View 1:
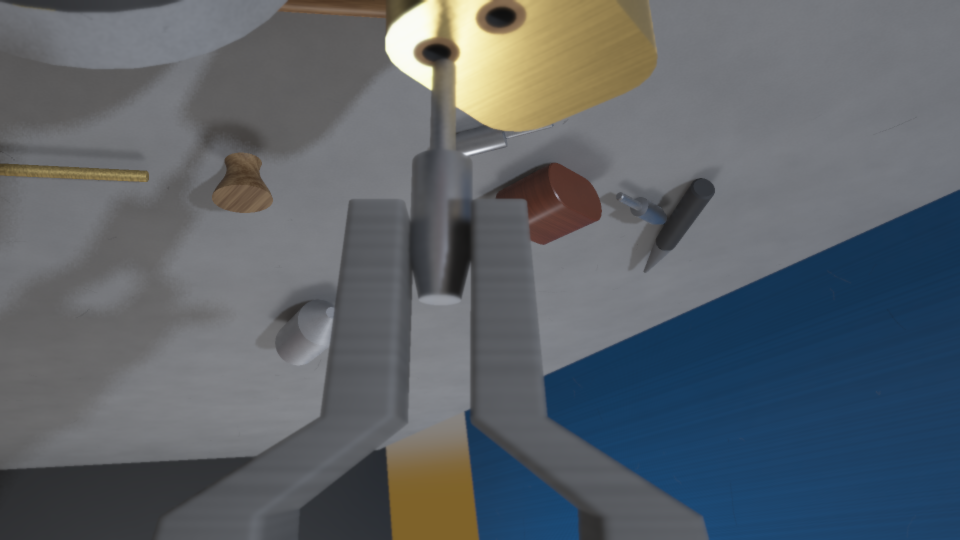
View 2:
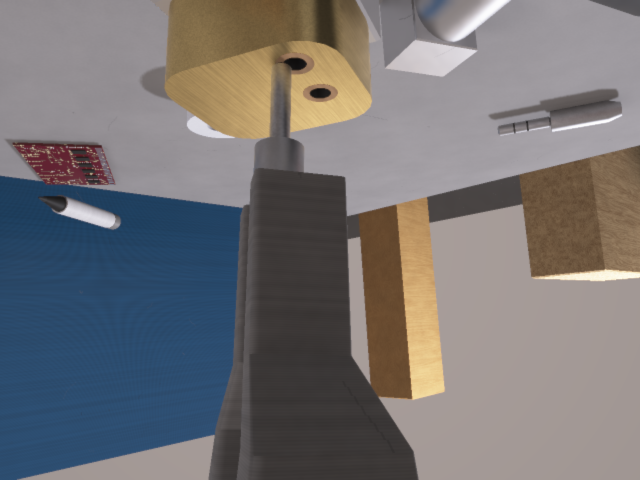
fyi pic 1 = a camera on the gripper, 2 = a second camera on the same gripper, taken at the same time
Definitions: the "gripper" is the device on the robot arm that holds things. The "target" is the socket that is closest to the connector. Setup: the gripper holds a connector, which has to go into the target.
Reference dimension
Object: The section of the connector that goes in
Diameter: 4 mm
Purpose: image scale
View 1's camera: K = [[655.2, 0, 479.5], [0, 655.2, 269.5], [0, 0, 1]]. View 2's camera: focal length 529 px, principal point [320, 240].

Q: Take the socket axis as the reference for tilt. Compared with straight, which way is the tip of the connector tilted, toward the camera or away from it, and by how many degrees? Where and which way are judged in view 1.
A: Toward the camera, 2°
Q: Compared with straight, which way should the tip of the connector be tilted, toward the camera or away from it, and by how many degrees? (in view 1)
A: Away from the camera, 2°
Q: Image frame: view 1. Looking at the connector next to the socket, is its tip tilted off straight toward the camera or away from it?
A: Its tip is tilted off toward the camera.
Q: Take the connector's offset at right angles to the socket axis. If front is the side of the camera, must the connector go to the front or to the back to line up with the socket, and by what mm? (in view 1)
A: To the front, 2 mm.
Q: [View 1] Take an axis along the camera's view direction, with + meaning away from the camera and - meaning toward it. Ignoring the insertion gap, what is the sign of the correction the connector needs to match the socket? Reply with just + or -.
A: -
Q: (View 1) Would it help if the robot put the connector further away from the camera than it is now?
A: No
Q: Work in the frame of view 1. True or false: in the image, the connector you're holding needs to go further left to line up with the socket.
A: True
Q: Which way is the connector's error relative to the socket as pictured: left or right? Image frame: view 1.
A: Right
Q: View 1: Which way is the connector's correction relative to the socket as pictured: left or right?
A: Left
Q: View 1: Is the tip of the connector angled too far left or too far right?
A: Too far right
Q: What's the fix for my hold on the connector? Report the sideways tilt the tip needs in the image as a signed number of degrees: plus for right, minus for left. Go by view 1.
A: -3°
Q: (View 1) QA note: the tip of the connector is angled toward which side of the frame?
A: Right
